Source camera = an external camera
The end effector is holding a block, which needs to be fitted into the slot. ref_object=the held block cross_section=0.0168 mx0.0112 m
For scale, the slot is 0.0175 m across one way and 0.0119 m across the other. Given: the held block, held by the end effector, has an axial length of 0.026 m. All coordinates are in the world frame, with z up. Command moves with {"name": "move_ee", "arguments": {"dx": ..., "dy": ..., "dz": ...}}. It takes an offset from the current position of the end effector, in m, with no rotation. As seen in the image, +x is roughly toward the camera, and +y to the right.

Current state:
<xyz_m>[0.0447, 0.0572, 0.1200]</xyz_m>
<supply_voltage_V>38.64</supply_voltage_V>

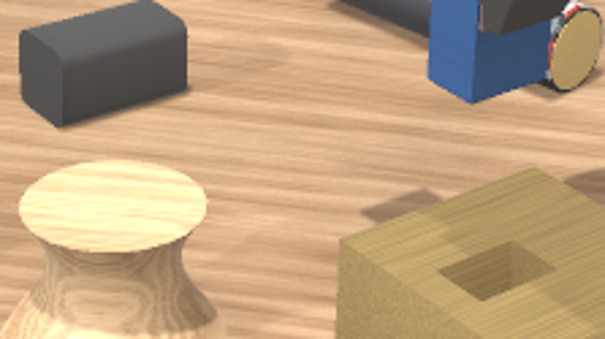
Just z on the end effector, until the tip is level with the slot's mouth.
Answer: {"name": "move_ee", "arguments": {"dx": 0.0000, "dy": 0.0000, "dz": -0.0318}}
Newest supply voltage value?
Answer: 38.64 V
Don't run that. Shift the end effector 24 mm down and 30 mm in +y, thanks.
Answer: {"name": "move_ee", "arguments": {"dx": 0.0000, "dy": 0.0300, "dz": -0.0240}}
